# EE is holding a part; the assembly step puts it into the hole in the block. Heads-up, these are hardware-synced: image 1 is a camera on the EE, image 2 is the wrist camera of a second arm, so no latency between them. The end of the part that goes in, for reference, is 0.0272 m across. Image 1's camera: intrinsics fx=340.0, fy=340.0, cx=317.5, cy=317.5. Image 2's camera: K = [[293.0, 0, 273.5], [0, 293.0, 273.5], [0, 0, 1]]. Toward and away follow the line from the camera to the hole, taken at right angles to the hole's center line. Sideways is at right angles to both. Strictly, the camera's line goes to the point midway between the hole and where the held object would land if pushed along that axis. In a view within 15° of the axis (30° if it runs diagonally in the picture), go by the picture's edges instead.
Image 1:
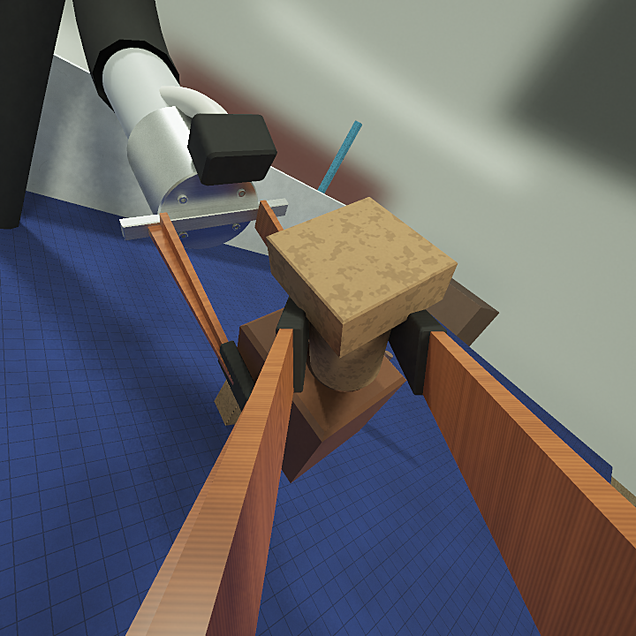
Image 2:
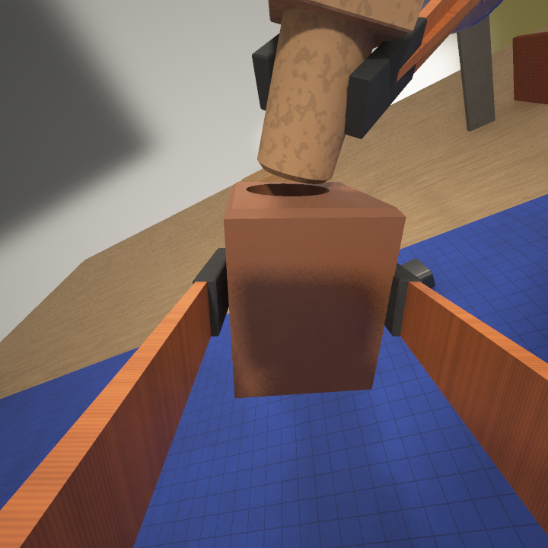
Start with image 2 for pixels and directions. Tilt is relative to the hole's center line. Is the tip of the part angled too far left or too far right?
Too far left

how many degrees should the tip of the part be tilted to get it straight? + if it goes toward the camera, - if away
+7°

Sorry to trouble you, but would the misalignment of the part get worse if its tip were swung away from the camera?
Yes

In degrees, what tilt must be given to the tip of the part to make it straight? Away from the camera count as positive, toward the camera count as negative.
-7°

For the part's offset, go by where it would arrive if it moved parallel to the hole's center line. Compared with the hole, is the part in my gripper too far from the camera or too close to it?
It's too far from the camera.

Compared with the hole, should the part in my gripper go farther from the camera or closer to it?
It should go closer to the camera.

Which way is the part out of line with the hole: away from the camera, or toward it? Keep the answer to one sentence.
It is out of line away from the camera.

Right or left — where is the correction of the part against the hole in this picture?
Left
